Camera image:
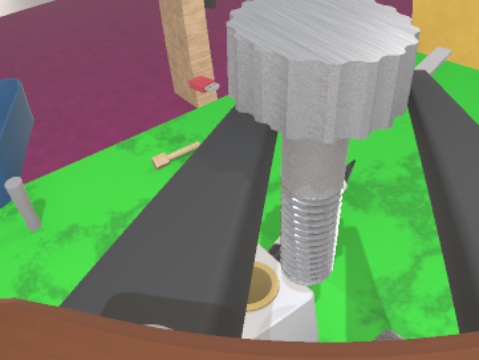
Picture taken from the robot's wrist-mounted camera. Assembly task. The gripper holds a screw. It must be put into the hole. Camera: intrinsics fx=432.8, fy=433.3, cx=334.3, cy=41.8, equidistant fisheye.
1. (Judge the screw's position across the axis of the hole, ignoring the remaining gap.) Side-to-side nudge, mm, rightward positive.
-24.1 mm

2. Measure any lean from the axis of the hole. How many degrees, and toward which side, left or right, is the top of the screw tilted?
5.3 degrees, right

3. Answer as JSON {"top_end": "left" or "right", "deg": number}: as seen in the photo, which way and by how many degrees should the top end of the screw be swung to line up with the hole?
{"top_end": "left", "deg": 5.3}

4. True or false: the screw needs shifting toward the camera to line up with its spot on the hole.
False

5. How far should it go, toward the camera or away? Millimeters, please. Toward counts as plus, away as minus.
-7.6 mm

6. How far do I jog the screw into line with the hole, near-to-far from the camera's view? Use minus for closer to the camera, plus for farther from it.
+7.6 mm

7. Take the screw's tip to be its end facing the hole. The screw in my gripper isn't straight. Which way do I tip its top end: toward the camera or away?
Away from the camera.

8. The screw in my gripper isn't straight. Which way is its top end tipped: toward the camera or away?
Toward the camera.
